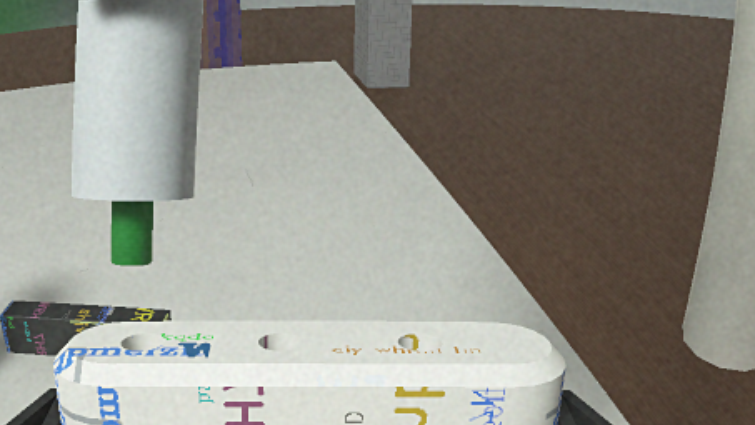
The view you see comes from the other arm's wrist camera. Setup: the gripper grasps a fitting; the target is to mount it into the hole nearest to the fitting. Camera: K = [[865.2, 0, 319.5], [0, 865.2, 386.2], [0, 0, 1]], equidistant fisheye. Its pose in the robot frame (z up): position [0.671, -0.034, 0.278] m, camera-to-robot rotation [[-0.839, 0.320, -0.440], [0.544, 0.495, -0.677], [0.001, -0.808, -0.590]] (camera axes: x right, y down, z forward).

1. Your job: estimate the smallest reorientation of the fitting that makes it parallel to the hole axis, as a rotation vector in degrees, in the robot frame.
[-6, 7, 0]
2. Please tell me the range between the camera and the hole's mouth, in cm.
10.8 cm
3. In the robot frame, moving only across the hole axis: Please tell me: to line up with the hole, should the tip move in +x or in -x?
-x
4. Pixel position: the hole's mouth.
[142, 342]
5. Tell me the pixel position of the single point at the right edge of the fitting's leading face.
[152, 262]
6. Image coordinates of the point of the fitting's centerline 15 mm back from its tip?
[134, 133]
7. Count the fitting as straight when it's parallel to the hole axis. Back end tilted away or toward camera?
away
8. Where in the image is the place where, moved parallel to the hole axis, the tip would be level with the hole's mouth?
[138, 351]
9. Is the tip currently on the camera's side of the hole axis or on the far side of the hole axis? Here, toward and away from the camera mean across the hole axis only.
Camera's side
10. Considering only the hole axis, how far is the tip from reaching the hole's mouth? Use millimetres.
11.3 mm
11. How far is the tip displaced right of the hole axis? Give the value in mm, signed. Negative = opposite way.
-0.6
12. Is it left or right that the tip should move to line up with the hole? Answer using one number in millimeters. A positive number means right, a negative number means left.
0.6
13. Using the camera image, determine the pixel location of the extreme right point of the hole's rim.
[164, 340]
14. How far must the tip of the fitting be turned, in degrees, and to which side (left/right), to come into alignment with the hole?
5 degrees, right
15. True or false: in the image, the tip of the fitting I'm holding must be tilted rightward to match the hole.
True
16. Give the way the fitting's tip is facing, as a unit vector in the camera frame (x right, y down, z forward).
[-0.06, 0.96, 0.29]
